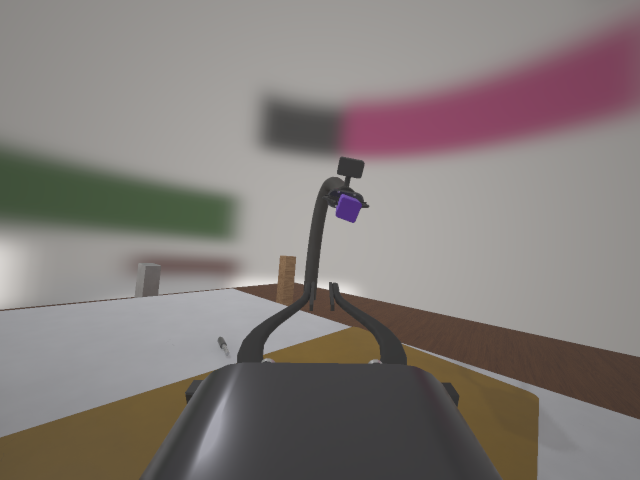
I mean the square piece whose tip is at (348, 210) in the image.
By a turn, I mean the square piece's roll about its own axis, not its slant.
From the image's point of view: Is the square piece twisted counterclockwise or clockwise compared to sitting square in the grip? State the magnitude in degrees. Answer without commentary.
clockwise, 9.2°
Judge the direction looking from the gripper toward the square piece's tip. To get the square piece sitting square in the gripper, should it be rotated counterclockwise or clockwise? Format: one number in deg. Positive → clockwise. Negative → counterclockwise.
9.2
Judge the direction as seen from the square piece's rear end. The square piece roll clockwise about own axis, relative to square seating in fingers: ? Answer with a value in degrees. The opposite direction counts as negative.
-9.2
